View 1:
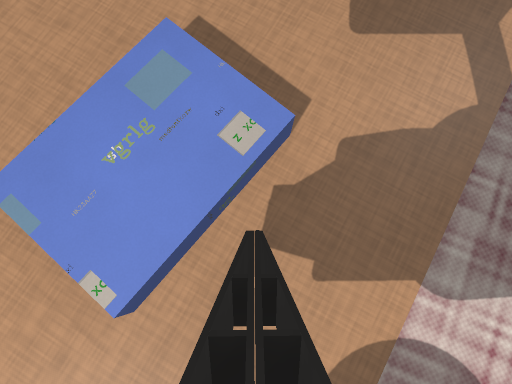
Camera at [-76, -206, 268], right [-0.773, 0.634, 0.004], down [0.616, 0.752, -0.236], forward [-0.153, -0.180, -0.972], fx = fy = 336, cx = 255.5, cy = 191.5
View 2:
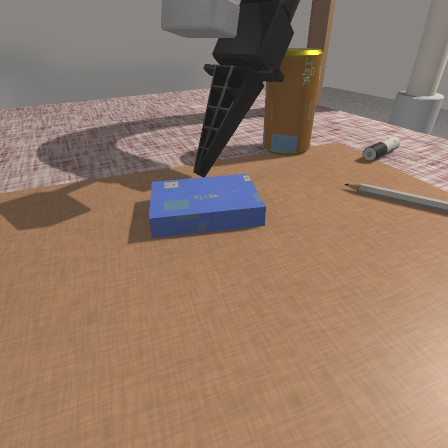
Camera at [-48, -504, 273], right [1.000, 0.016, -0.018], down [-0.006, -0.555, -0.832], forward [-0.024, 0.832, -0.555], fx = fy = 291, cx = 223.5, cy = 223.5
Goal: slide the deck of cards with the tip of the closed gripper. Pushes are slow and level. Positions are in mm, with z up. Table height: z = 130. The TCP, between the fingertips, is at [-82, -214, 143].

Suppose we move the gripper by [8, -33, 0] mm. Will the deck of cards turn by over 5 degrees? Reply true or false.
false
